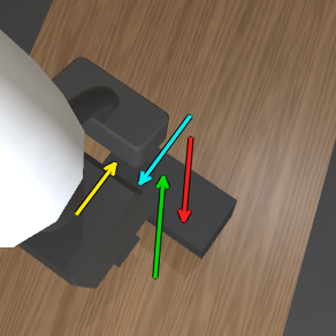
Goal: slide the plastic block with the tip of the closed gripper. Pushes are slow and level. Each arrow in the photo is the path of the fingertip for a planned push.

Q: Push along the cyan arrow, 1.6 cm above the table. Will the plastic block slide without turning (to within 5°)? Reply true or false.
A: false
